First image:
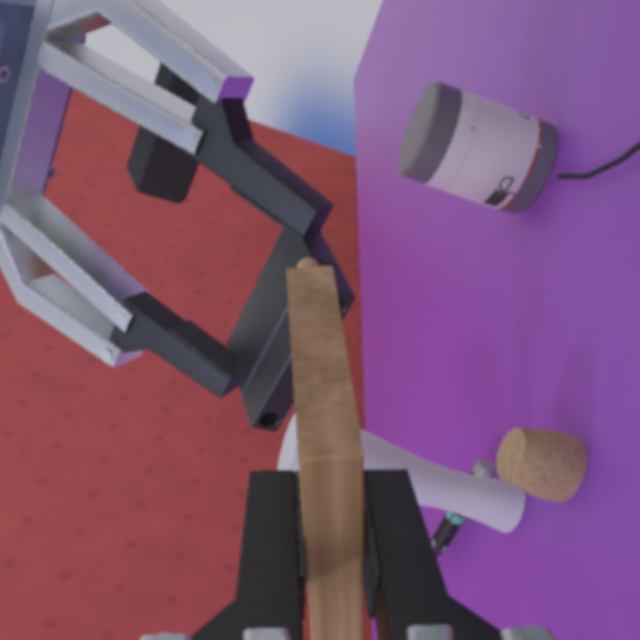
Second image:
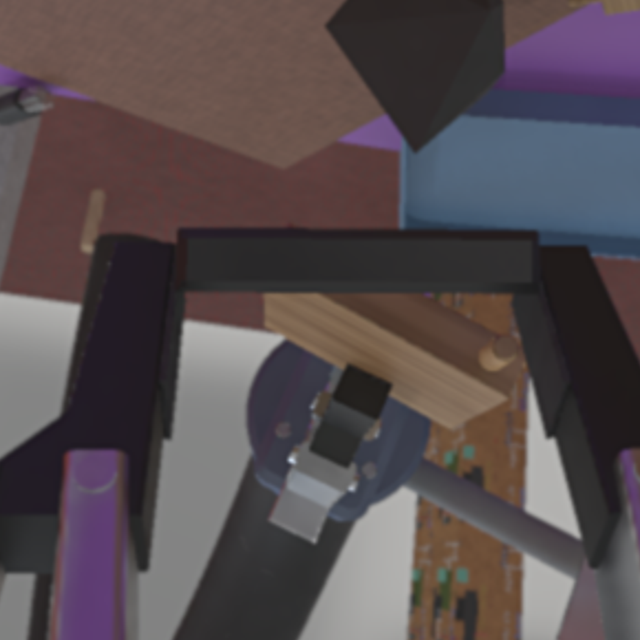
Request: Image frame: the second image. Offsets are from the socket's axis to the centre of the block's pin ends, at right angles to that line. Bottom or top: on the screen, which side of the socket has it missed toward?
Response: bottom
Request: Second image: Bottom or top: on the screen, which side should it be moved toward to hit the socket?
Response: top
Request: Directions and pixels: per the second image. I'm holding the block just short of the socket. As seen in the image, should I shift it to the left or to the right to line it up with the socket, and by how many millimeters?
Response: To the left, 12.2 mm
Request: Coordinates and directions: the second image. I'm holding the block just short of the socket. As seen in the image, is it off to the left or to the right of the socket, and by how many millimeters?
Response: To the right, 12.2 mm
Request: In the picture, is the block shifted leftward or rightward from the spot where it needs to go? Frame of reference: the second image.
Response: It's shifted rightward.
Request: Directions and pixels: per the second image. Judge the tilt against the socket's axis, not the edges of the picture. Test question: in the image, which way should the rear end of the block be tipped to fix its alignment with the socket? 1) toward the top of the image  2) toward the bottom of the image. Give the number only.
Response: 1
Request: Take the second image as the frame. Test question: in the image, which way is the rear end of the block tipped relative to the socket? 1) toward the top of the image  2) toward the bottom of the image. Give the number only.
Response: 2
